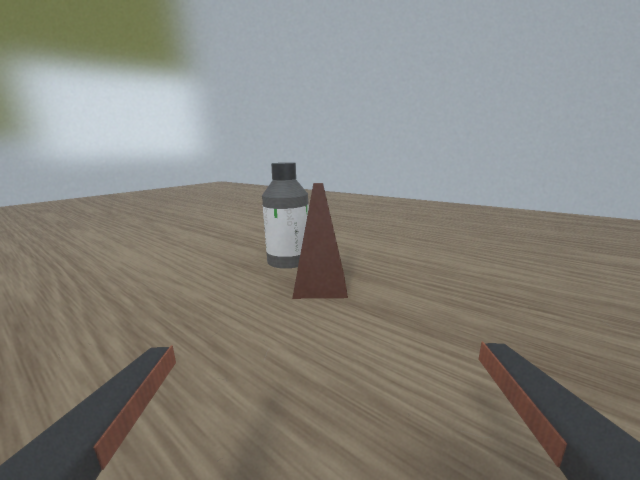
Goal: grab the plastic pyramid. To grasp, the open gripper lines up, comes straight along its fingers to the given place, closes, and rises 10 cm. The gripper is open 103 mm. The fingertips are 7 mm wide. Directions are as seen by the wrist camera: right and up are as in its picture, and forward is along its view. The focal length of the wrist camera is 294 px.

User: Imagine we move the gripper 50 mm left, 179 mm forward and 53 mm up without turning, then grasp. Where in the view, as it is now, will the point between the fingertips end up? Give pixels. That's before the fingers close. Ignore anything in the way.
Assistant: (268, 223)

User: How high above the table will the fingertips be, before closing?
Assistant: 67 mm

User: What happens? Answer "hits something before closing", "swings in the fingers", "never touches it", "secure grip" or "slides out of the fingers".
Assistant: hits something before closing
